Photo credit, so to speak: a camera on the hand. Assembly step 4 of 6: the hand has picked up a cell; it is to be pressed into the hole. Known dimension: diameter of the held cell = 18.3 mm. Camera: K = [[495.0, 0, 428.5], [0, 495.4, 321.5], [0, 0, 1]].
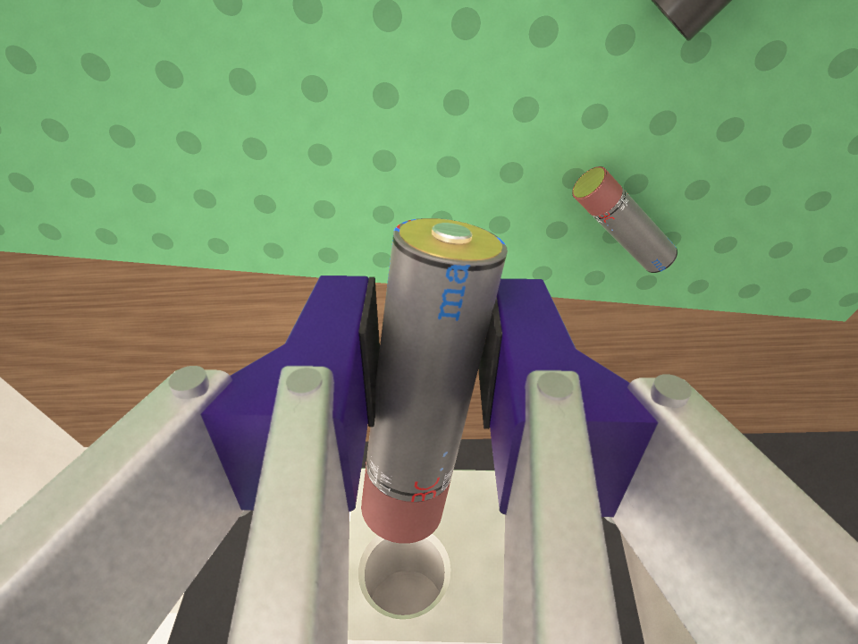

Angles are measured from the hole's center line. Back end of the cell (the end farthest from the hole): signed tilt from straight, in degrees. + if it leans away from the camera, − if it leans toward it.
7°
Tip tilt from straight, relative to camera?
7° toward the camera.
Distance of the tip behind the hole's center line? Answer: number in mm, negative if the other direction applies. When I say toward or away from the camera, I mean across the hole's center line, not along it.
2.2
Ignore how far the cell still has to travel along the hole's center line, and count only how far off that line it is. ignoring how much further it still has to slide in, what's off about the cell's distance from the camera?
it's too far
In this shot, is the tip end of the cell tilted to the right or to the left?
It's tilted to the left.
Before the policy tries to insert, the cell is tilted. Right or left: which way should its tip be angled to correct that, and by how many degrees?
Right, 8 degrees
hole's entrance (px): (404, 568)
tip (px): (401, 508)
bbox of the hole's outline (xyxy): [364, 530, 444, 612]
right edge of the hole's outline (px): (444, 565)
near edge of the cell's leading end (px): (404, 544)
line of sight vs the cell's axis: 39 deg
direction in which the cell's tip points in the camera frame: [-0.15, 0.85, 0.51]
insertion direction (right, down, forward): [-0.01, 0.78, 0.63]
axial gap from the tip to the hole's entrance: 24.6 mm
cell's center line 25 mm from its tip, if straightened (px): (398, 437)
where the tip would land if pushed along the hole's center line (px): (404, 560)
